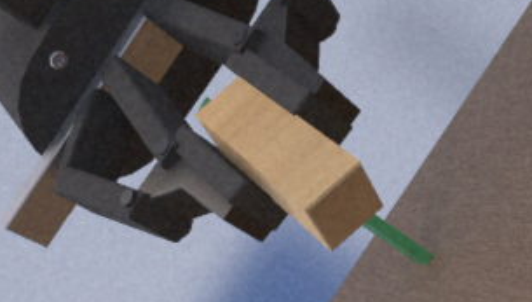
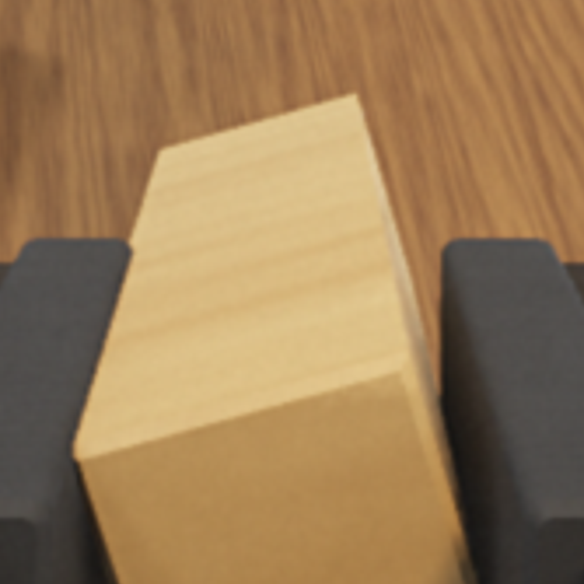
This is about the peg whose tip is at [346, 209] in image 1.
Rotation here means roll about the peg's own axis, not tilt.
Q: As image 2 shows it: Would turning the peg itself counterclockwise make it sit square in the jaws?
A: No
